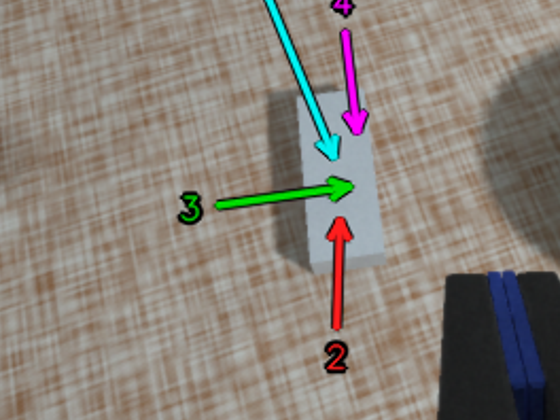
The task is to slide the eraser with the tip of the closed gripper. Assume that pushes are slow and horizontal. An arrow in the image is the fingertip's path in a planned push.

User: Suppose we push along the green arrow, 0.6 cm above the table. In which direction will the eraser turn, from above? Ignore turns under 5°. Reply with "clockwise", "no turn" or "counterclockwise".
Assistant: counterclockwise
